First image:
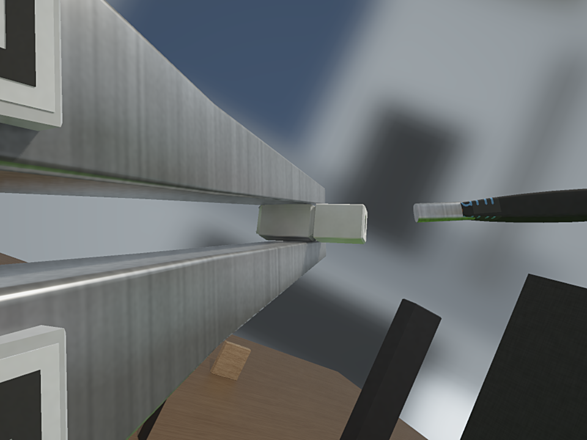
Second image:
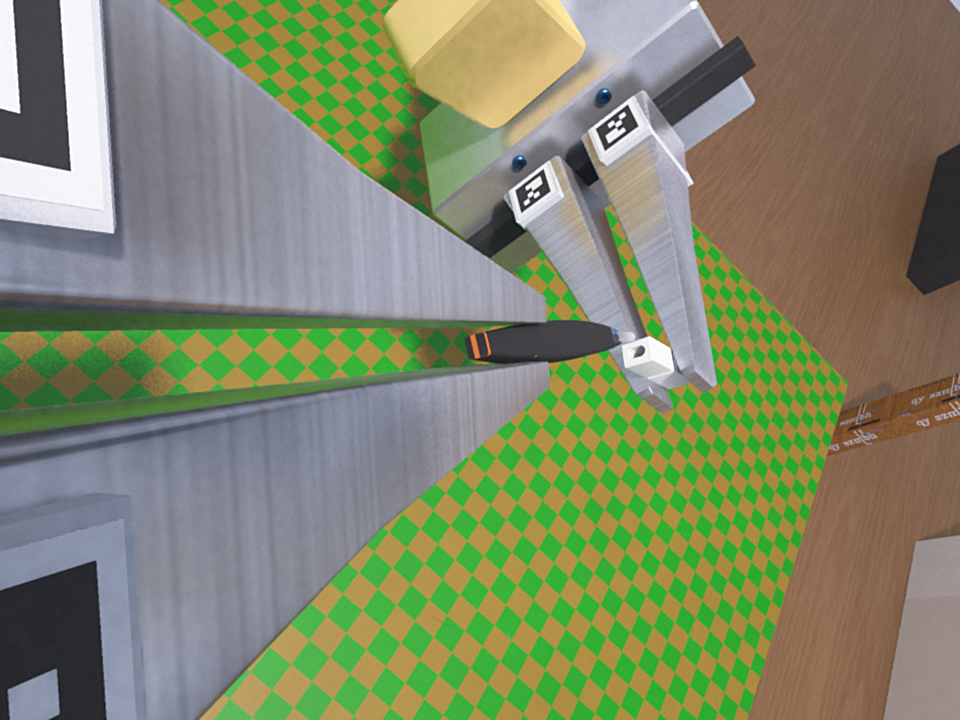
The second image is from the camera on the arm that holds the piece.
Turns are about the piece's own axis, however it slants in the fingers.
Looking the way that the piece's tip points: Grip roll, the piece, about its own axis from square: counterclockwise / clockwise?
Counterclockwise
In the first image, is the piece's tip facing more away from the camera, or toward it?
Toward
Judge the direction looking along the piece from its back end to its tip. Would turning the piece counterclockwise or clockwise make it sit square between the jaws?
Clockwise
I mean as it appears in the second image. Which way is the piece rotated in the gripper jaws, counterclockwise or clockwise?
Counterclockwise
